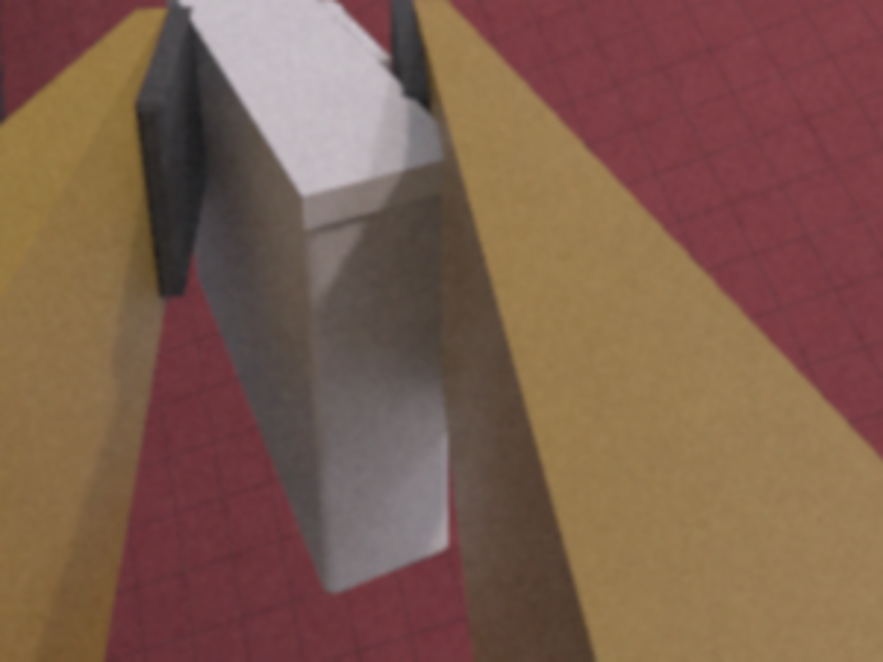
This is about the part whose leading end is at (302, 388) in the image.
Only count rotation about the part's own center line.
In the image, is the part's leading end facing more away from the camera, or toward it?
away
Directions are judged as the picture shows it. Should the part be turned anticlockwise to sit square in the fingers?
no
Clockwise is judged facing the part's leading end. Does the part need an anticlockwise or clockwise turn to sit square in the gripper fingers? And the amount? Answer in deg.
anticlockwise, 21°
